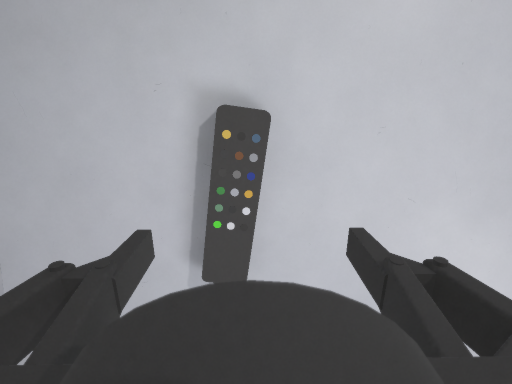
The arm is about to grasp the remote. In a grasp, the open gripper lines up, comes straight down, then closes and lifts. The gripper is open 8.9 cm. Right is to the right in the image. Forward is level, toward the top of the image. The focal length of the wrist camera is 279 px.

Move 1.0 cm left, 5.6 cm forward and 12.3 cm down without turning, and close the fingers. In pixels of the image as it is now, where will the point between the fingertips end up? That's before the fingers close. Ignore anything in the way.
(237, 106)

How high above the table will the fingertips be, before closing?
0.8 cm

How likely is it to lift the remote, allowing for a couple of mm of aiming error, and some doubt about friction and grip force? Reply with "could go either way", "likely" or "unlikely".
could go either way
